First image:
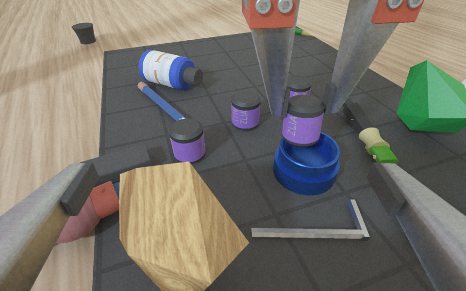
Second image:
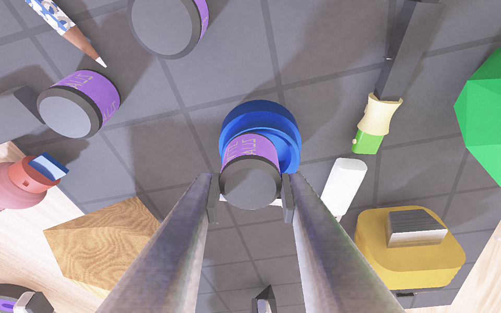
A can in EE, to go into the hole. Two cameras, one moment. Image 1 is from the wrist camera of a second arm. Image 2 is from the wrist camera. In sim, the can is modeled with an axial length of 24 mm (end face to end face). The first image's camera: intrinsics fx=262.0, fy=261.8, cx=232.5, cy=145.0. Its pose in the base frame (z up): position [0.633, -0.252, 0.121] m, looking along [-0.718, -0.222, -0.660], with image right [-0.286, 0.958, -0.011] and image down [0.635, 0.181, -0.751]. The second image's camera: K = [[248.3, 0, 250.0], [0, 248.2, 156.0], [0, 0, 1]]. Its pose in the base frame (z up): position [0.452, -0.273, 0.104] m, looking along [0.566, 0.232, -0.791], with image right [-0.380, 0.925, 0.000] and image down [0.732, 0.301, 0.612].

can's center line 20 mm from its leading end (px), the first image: (304, 108)
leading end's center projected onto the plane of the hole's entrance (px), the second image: (250, 151)
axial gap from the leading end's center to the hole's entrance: 0.13 cm
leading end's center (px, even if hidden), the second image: (250, 153)
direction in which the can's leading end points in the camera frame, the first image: [0.03, 0.83, 0.56]
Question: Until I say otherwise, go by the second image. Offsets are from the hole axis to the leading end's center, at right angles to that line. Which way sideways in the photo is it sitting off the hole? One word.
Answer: left
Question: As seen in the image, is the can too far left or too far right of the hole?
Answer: Too far left
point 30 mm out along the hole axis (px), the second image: (263, 218)
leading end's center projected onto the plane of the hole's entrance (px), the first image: (299, 140)
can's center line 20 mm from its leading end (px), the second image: (250, 182)
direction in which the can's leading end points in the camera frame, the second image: [0.01, -0.50, 0.87]
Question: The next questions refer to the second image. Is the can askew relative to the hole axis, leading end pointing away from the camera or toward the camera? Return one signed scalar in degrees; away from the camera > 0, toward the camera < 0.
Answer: 8
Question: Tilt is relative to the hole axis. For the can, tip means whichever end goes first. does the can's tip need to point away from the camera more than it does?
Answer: no
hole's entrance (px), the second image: (260, 161)
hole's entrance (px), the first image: (309, 146)
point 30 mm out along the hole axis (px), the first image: (320, 101)
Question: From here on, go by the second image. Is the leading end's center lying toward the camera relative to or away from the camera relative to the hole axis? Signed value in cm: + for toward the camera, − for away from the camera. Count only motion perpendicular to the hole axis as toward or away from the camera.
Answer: 0.57
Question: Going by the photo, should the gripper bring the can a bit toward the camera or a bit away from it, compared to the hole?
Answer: A bit away from the camera, 5.7 mm.
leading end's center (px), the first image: (299, 139)
